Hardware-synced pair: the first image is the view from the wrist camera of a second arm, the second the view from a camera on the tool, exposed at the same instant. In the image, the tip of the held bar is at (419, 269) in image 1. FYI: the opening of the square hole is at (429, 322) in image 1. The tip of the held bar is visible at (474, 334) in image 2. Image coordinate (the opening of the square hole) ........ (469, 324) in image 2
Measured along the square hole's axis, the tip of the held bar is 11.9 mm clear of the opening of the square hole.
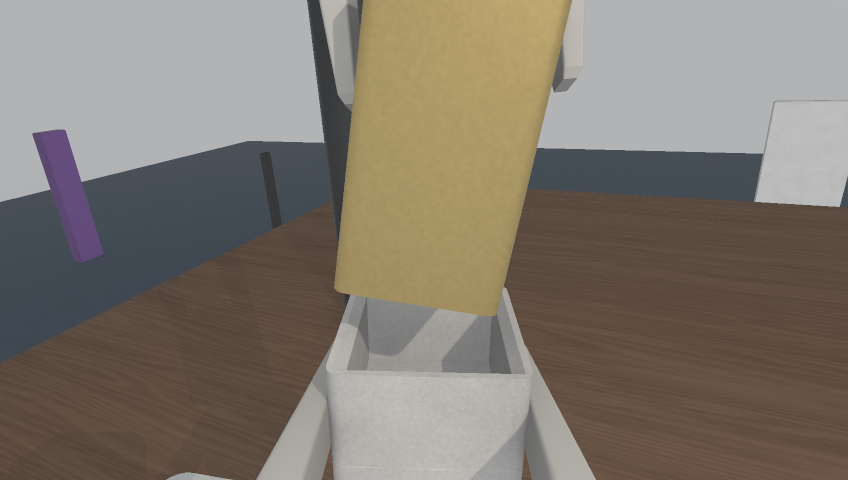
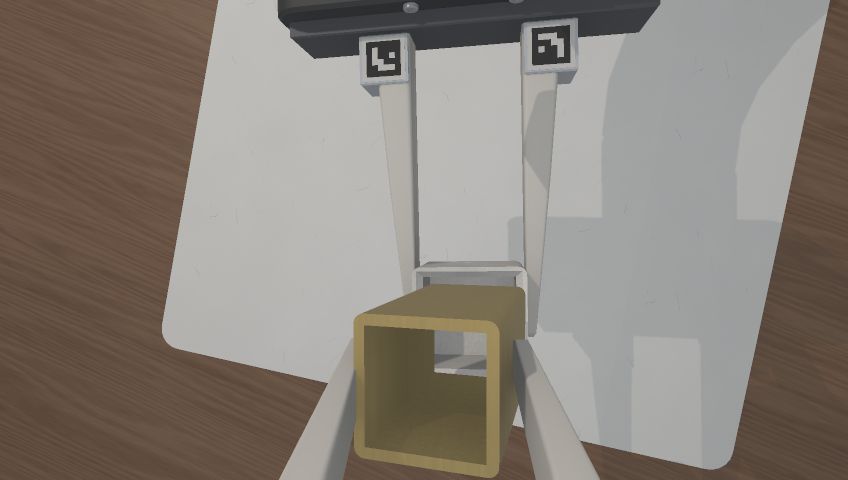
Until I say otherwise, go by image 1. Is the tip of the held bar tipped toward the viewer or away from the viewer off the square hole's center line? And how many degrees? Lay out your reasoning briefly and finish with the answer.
Tip at (419, 269)
30 mm back along its center line: (443, 123)
If it were straight, that would be at (420, 121)
The difference has a component of 0.1 px toward the viewer
At about 0.69 px/mm, that's 0.1 / 0.69 = 0.1 mm
Its rear end leans asin(0.1 / 30) = 0° that way
So: 0 deg
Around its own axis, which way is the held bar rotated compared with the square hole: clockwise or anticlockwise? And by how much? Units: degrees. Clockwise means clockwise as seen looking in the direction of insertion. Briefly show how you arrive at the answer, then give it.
Across its tip, its midline runs from (347, 258) to (490, 281)
Matched to the square hole, that would run from (347, 259) to (490, 280)
So it's rolled about 1° clockwise
So: 1 deg clockwise
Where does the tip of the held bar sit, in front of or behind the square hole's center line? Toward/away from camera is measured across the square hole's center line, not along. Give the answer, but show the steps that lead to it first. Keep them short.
Tip at (419, 269), square hole at (429, 322)
Gap along the axis ≈ 11.9 mm
Pushed straight in, it lands at (418, 320)
Its miss has a component of 1.7 px away from the viewer
Scale that way ≈ 2.39 px/mm
Offset = 1.7 / 2.39 = 0.7 mm
So: behind
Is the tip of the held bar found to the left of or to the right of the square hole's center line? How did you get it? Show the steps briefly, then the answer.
Tip at (419, 269), square hole at (429, 322)
Gap along the axis ≈ 11.9 mm
Pushed straight in, it lands at (418, 320)
Its miss has a component of 10.5 px to the left
Scale that way ≈ 4.67 px/mm
Offset = 10.5 / 4.67 = 2.2 mm
So: left
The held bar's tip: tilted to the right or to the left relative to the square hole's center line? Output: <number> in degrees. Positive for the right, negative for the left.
-8
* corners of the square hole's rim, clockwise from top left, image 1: (366, 288), (493, 290), (513, 367), (345, 363)
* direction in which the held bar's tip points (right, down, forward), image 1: [-0.15, 0.92, 0.35]
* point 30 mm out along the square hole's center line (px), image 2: (463, 346)
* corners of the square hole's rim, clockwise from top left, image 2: (421, 277), (516, 277), (518, 372), (423, 369)
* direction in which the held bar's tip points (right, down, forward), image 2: [0.31, -0.02, 0.95]
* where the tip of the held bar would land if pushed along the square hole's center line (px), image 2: (476, 326)
